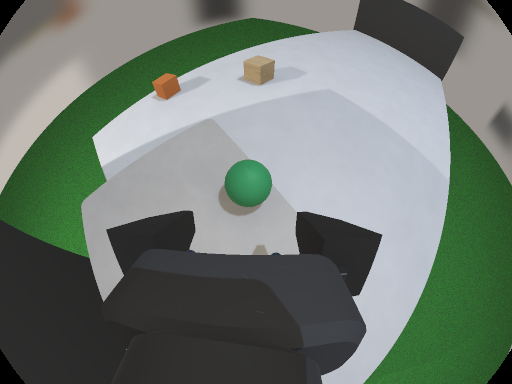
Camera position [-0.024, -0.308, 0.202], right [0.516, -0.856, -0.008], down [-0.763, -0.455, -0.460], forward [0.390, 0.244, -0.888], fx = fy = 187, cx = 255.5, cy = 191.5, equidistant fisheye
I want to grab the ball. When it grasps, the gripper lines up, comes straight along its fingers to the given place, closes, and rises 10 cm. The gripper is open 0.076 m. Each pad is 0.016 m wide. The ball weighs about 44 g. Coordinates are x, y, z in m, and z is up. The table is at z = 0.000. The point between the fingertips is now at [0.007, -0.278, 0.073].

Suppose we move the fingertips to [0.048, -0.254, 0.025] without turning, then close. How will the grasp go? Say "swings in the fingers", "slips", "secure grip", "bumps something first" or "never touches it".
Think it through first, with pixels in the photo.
Open fingertips: [213, 193] and [284, 193]
Their height above the table: 0.025 m
Way in: clear.
The fingers overlap it by 0.018 m from their tips.
Width at the pads: 0.048 m
Once gripped, the pads press on it about 20° from head-on.
Weight: about 44 g
Center of mass: [248, 183]
The pads can hold that.
Answer: secure grip

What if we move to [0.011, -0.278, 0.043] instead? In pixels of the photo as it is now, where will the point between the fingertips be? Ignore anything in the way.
[248, 229]

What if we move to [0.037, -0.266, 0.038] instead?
[252, 201]

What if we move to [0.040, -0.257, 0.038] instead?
[246, 195]

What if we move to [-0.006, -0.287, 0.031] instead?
[247, 252]

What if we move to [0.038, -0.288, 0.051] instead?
[274, 206]

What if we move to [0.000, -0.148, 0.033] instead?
[152, 180]

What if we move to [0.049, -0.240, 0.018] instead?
[238, 190]

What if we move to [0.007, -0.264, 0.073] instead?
[228, 213]
